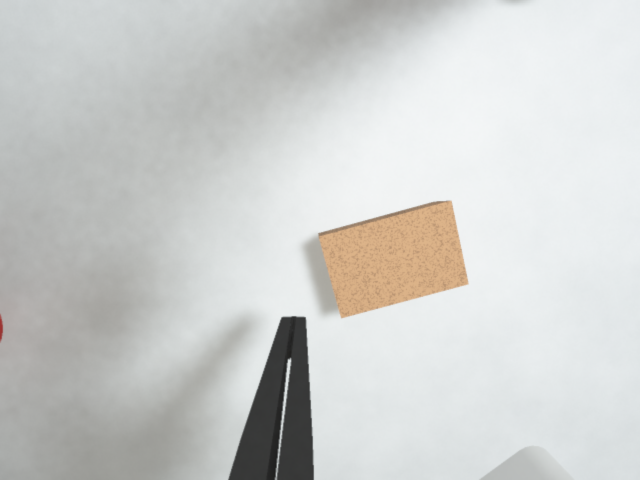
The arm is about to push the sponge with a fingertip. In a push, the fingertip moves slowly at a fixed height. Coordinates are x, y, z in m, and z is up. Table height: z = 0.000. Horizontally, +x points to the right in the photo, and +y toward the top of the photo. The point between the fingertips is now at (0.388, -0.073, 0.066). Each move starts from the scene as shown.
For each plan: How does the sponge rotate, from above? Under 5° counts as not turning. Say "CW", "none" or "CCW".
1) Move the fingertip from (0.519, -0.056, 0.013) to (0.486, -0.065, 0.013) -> CW
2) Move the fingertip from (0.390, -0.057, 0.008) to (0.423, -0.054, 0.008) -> none
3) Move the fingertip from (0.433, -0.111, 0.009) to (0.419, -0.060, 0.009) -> CW
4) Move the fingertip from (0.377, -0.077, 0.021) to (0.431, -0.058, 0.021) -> none
